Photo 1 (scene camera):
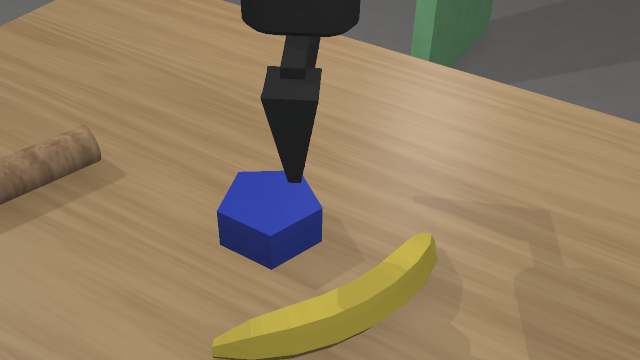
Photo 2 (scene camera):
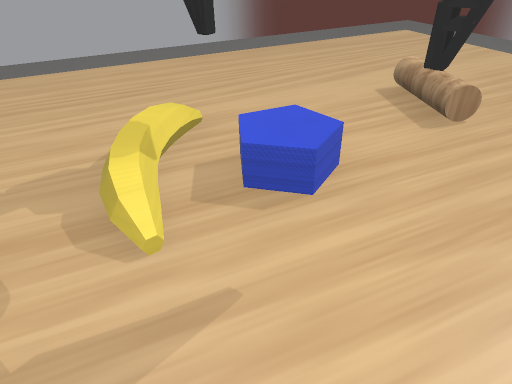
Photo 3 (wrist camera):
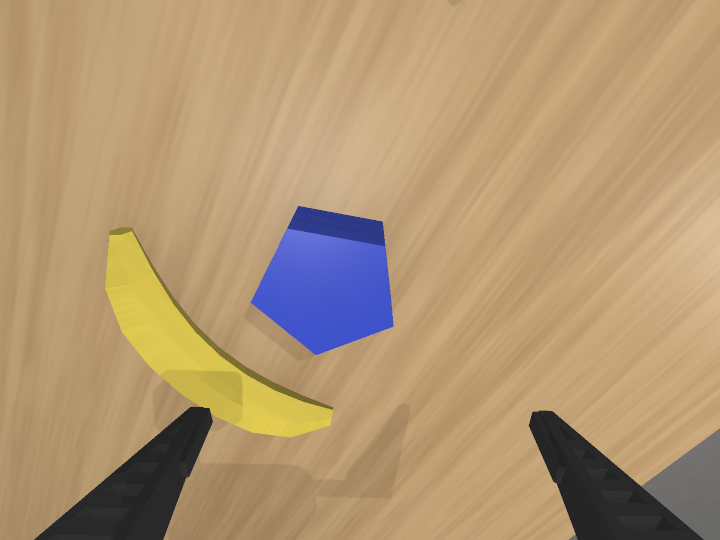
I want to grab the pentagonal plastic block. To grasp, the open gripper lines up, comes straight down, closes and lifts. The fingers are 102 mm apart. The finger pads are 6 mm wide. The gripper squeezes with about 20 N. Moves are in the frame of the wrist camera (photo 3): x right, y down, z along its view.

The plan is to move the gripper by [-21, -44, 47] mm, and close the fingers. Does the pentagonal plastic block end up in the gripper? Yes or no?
Yes

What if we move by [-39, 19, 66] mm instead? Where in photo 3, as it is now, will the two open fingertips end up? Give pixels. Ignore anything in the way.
[182, 403] and [390, 405]

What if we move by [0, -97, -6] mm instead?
[205, 108] and [537, 107]
